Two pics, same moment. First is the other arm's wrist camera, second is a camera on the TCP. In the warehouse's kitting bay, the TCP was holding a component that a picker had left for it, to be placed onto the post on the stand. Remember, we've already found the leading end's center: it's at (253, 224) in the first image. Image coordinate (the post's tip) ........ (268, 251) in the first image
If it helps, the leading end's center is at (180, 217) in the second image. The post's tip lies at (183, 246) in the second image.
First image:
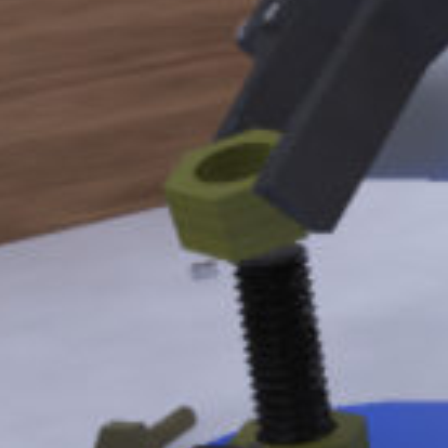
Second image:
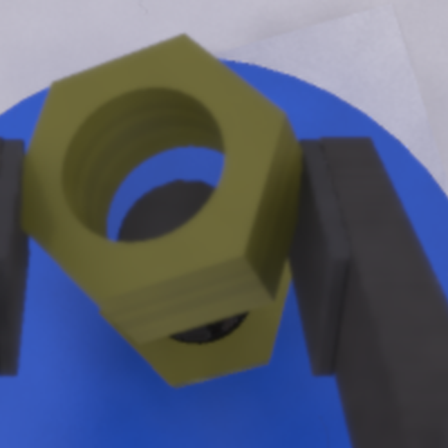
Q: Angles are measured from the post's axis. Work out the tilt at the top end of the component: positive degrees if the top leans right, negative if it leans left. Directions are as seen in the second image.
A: -13°
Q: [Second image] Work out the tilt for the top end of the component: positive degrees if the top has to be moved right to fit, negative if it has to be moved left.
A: +13°
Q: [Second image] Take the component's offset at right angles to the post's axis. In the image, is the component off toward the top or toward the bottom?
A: Top
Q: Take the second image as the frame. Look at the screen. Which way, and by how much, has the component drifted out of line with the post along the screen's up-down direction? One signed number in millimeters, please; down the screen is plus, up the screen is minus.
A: -2 mm
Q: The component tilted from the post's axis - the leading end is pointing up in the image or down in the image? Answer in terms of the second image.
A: down
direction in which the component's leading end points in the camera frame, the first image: [0.26, 0.84, 0.47]
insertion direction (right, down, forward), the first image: [0.16, 0.97, 0.19]
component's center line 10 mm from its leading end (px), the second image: (152, 178)
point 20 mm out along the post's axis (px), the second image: (172, 213)
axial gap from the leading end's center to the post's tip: 6 mm
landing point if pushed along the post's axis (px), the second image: (183, 226)
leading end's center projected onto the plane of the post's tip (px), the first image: (258, 254)
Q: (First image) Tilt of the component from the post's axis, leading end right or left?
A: right
